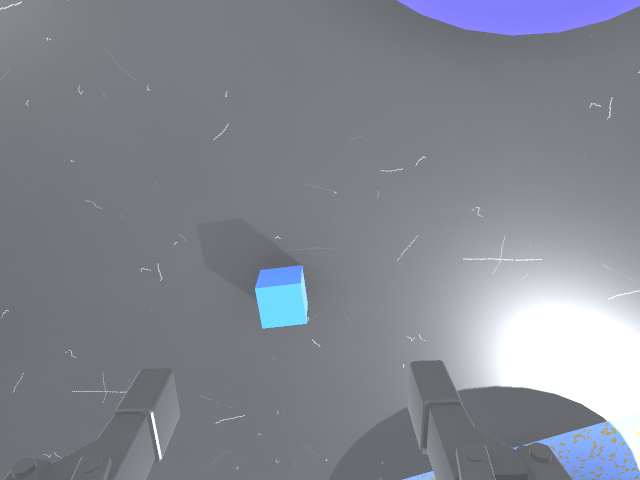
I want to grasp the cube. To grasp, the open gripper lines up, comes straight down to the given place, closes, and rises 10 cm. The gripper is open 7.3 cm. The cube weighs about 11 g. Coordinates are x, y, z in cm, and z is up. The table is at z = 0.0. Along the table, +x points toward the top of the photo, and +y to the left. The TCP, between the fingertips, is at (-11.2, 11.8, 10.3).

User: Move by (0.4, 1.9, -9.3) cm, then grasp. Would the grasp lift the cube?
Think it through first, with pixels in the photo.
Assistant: Open fingertips: (193, 266) and (334, 262)
Their height above the table: 1.0 cm
Way in: clear.
The fingers overlap it by 1.3 cm from their tips.
They meet a corner or a slope.
That's too steep for friction to hold.
Answer: No.
